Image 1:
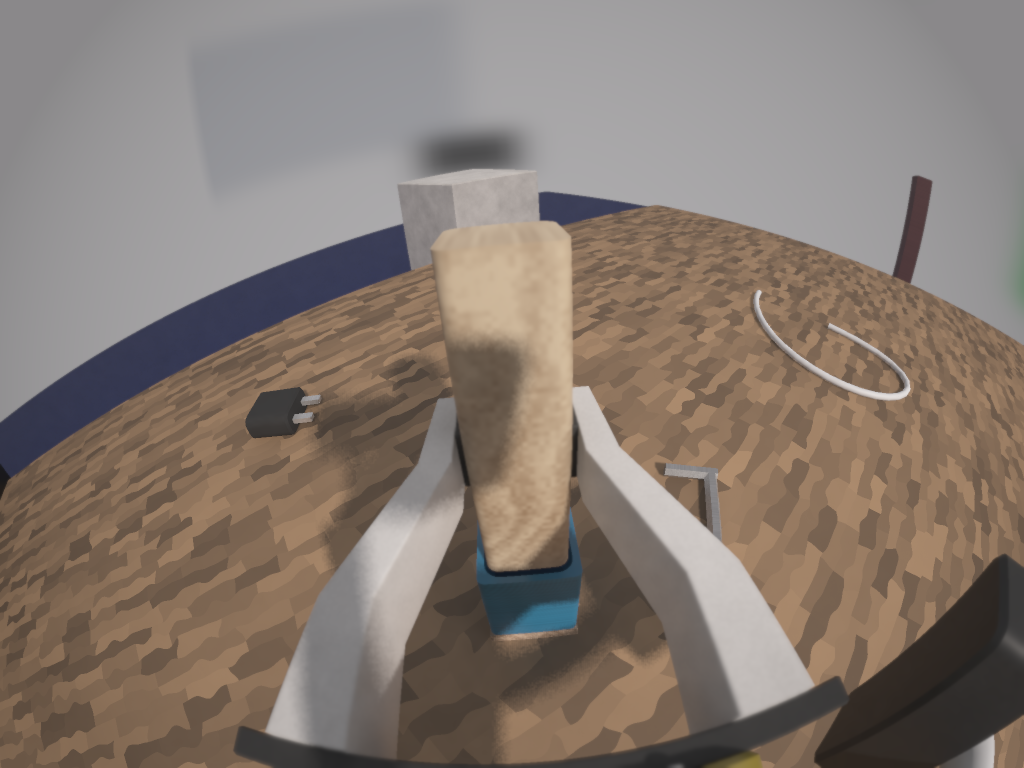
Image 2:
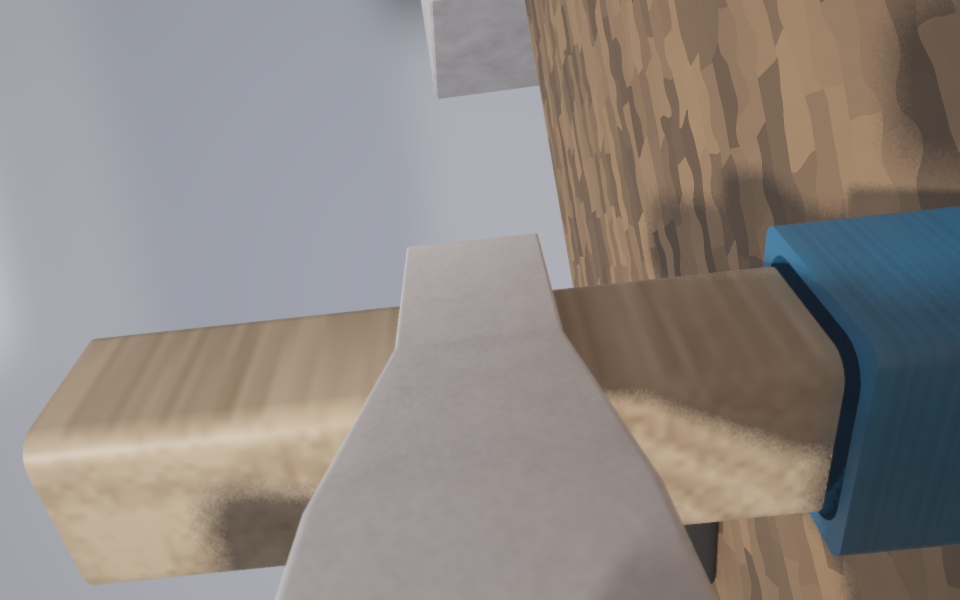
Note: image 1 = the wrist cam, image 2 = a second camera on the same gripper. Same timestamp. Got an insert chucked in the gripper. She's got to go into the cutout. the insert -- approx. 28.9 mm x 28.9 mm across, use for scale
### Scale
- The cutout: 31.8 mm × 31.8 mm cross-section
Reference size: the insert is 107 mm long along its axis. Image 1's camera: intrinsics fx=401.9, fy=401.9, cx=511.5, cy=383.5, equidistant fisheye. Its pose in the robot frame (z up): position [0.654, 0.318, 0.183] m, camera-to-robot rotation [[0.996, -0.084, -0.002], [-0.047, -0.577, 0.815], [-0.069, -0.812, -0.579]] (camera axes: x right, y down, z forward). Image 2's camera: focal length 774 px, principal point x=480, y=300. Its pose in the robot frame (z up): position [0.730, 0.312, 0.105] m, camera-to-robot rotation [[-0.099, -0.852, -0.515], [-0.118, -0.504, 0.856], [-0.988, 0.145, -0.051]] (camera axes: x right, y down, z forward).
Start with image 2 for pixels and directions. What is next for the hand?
It's lined up and straight, so slide it straight in.
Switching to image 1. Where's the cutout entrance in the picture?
x=526, y=539
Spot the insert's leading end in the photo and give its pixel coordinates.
x=525, y=537
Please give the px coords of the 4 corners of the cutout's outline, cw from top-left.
x=484, y=511, x=563, y=504, x=574, y=570, x=483, y=578
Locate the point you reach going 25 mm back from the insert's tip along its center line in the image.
x=521, y=492
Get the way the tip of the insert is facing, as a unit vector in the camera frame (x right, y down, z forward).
[0.07, 0.85, 0.52]
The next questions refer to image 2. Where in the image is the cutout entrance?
x=800, y=383
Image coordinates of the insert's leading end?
x=791, y=384
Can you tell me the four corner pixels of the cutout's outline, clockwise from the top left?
x=772, y=242, x=867, y=358, x=832, y=538, x=755, y=400
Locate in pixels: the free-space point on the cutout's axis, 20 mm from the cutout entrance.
x=668, y=397
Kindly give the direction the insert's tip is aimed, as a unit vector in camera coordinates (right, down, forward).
[0.99, -0.11, -0.01]
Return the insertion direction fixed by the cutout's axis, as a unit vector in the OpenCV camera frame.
[0.99, -0.11, -0.01]
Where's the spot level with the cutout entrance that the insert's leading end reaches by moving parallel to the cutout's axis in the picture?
x=800, y=384
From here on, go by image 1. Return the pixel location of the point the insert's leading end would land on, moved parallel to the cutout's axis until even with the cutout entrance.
x=525, y=539
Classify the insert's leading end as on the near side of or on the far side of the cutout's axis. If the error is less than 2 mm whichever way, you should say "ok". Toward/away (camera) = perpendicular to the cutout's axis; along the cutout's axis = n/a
ok
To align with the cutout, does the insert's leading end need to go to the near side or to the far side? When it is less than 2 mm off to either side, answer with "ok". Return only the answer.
ok
